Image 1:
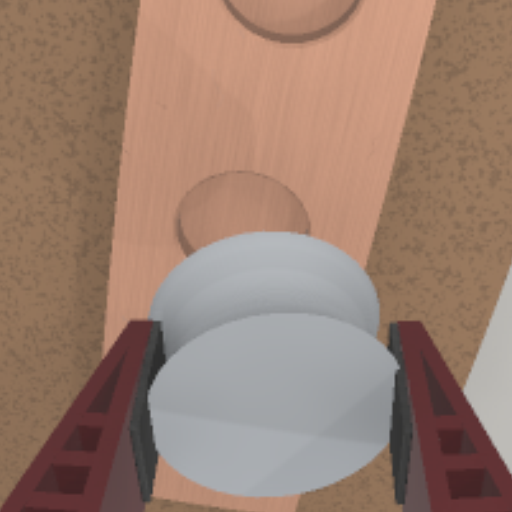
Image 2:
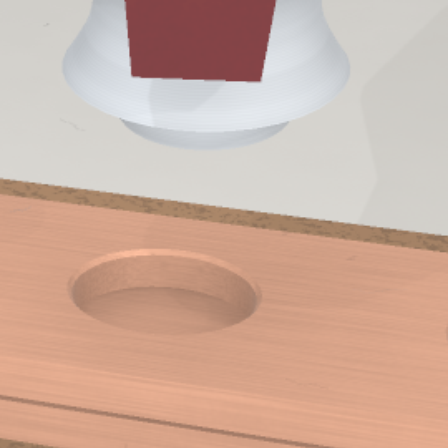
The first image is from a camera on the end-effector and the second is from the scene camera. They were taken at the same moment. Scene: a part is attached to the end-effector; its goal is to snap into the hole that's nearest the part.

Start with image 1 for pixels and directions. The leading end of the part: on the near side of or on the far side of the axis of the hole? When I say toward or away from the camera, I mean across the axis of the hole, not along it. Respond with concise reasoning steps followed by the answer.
Image 1: leading end at (261, 303), hole at (241, 233)
Image 2: leading end at (204, 108), hole at (164, 289)
Let g be the gap along the axis, d the offset away from image 1's camera, and s the offset to the right in image 1
s ≈ 4.8 mm
In image 1 it looks 11.6 mm out along the axis: 0.52 g + 0.85 d - 0.02 s = 11.6
In image 2 it looks 24.9 mm out along the axis: 0.9 g + 0.05 d - 0.44 s = 24.9
Solving: g = 30.3 mm, d = -4.8 mm
Final answer: Near side
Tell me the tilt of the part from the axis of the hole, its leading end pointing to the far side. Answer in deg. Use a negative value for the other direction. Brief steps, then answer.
Leading end at (261, 303)
20 mm back along its center line: (272, 383)
If it were straight, that would be at (255, 380)
The difference has a component of 2.3 px to the far side
At about 4.91 px/mm, that's 2.3 / 4.91 = 0.5 mm
Its rear end leans asin(0.5 / 20) = 1° that way, so its leading end points to the near side
Final answer: -1
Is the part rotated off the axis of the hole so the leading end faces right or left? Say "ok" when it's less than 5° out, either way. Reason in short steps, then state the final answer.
Leading end at (261, 303)
20 mm back along its center line: (272, 383)
If it were straight, that would be at (255, 380)
The difference has a component of 17.2 px right
At about 6.58 px/mm, that's 17.2 / 6.58 = 2.6 mm
Its rear end leans asin(2.6 / 20) = 7° that way, so its leading end points left
Final answer: Left
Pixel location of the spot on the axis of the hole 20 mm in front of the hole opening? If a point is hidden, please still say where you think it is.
(235, 289)
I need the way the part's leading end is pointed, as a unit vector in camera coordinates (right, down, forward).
[-0.13, -0.46, 0.88]
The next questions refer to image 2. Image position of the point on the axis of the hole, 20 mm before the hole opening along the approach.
(171, 162)
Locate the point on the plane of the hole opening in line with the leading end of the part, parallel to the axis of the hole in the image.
(192, 307)
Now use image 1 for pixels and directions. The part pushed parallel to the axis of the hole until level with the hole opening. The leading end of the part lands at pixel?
(267, 215)
